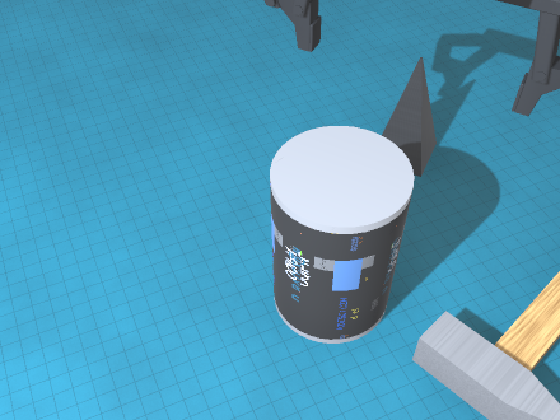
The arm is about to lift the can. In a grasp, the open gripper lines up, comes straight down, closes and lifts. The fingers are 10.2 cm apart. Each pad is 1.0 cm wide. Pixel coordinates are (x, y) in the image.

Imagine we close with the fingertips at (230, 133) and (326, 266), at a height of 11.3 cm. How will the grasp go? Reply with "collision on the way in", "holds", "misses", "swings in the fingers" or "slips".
misses
